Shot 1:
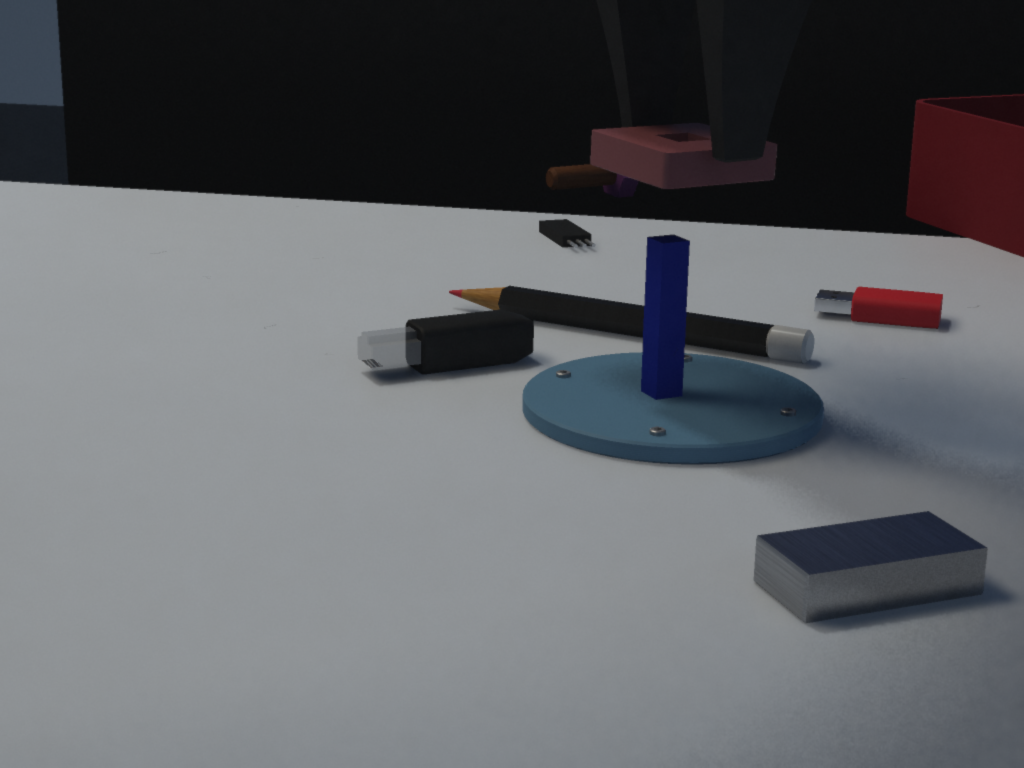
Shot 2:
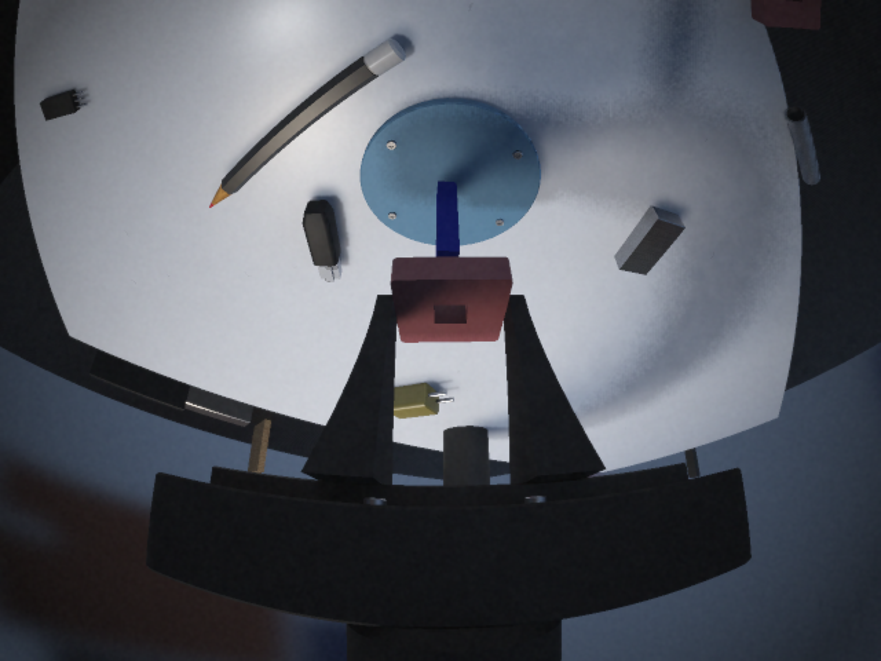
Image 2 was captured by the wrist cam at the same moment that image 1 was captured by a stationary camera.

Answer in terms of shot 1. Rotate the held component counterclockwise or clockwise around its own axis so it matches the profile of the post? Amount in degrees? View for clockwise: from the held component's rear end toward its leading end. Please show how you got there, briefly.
Across its leading end, its midline runs from [624, 176] to [735, 167]
Matched to the post, that would run from [622, 175] to [738, 168]
So it's rolled about 5° counterclockwise
So: 5 degrees clockwise

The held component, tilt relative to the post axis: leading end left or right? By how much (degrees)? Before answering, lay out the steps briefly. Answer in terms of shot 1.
Leading end at [681, 171]
10 mm back along its center line: [683, 133]
If it were straight, that would be at [683, 133]
The difference has a component of 0.7 px right
At about 3.94 px/mm, that's 0.7 / 3.94 = 0.2 mm
Its rear end leans asin(0.2 / 10) = 1° that way, so its leading end points left
So: 1 degree left

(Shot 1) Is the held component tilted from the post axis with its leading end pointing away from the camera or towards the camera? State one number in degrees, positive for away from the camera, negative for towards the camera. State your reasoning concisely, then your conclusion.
Leading end at [681, 171]
10 mm back along its center line: [683, 133]
If it were straight, that would be at [683, 133]
The difference has a component of 0.0 px towards the camera
At about 0.64 px/mm, that's 0.0 / 0.64 = 0.0 mm
Its rear end leans asin(0.0 / 10) = 0° that way
So: 0

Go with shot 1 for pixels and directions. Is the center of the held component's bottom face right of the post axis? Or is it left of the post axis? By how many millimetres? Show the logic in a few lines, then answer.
Leading end at [681, 171], post at [668, 238]
Gap along the axis ≈ 17.4 mm
Pushed straight on, it lands at [678, 238]
Its miss has a component of 9.6 px right
Scale that way ≈ 3.87 px/mm
Offset = 9.6 / 3.87 = 2.5 mm
So: 2.5 mm right
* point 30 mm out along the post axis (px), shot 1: [673, 123]
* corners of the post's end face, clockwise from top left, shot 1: [647, 236], [673, 234], [689, 240], [662, 243]
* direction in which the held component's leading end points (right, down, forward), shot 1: [-0.03, 0.95, 0.31]
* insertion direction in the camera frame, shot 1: [-0.02, 0.95, 0.31]
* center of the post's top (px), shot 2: [447, 258]
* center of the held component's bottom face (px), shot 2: [450, 292]
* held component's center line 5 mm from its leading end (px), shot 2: [450, 304]
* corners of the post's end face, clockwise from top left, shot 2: [437, 250], [460, 251], [457, 266], [435, 265]
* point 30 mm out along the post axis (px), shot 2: [448, 329]
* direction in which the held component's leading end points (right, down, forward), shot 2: [-0.01, -0.85, 0.53]
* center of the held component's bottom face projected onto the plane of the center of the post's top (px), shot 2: [449, 253]
